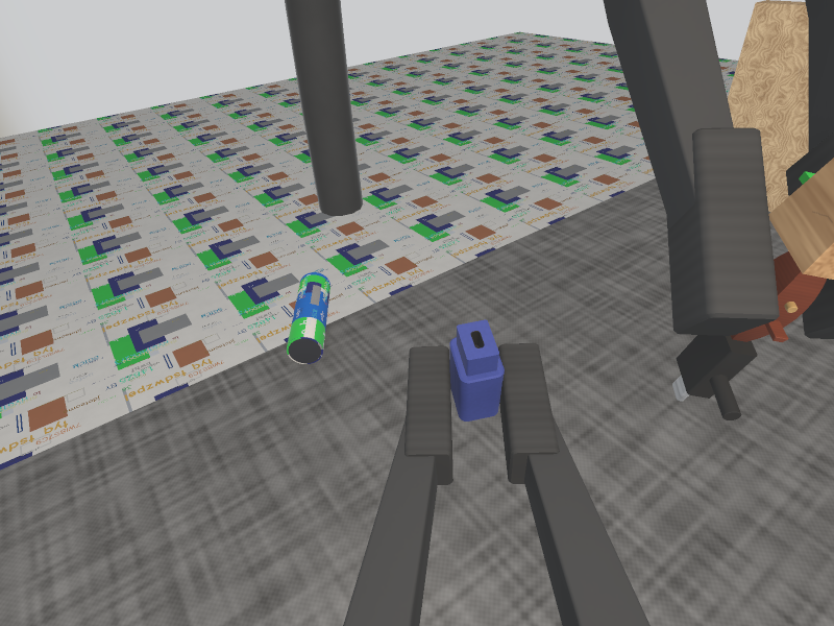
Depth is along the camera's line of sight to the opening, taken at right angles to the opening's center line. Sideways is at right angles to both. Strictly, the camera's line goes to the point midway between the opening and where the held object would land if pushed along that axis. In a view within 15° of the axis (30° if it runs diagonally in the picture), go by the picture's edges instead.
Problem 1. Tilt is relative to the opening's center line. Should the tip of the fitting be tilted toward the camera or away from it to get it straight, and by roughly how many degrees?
Away from the camera, 7°

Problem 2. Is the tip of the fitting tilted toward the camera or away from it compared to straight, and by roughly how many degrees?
Toward the camera, 7°

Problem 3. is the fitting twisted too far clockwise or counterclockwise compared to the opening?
clockwise

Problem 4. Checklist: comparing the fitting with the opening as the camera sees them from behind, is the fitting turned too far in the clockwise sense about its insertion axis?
Yes

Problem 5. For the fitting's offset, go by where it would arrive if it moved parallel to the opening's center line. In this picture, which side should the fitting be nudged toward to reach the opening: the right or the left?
It should be nudged toward the left.

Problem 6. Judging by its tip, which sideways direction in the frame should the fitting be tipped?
Right

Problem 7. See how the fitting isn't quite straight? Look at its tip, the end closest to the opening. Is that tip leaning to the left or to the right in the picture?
Left
